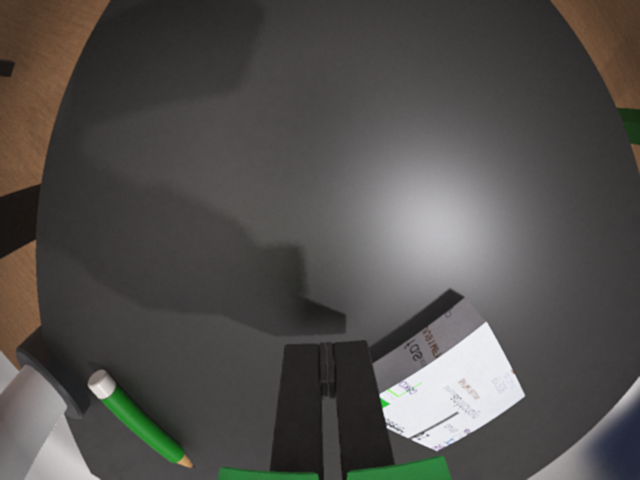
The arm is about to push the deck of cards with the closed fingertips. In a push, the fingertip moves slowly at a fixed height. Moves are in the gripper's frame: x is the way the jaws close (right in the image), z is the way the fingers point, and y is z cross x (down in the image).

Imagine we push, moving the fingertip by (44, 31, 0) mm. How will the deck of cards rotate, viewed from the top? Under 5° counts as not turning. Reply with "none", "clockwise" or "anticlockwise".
none

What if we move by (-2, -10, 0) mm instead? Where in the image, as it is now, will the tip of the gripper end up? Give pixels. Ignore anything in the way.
(321, 332)

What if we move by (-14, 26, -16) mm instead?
(296, 419)

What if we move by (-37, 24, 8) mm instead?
(250, 375)

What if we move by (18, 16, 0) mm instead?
(368, 373)
